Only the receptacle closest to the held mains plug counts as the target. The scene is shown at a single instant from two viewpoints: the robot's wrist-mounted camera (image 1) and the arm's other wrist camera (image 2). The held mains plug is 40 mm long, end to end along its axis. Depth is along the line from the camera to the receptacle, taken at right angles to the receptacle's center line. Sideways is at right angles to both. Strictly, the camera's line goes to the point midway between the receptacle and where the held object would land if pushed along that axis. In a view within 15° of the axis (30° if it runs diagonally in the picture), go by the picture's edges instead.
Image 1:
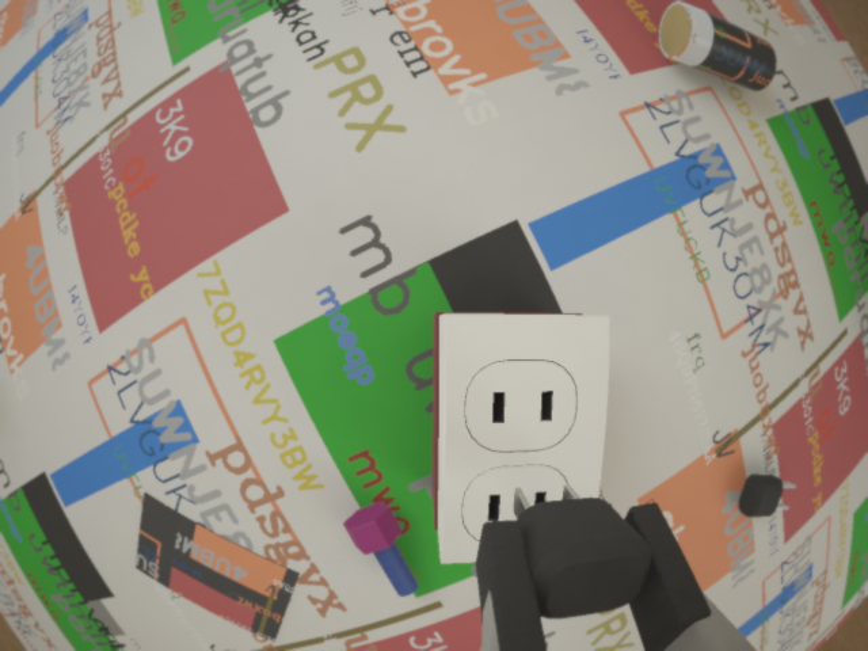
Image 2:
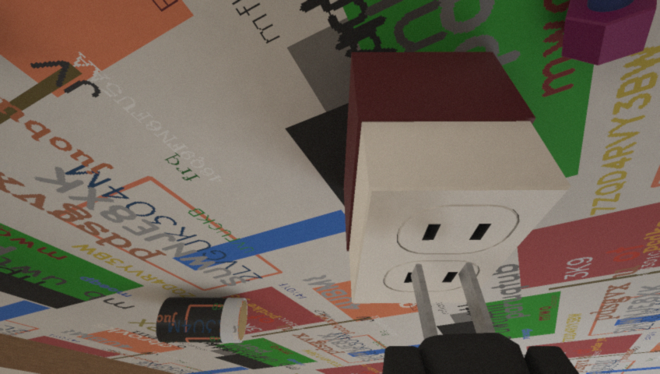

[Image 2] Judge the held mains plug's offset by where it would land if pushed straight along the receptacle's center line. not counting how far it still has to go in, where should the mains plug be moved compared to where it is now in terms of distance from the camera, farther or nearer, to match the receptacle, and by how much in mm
nearer, 3.7 mm
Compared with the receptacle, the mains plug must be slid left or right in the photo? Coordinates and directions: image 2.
Right
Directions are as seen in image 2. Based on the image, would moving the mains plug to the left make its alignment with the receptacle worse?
Yes
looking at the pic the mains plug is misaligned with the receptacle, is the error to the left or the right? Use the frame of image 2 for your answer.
to the left
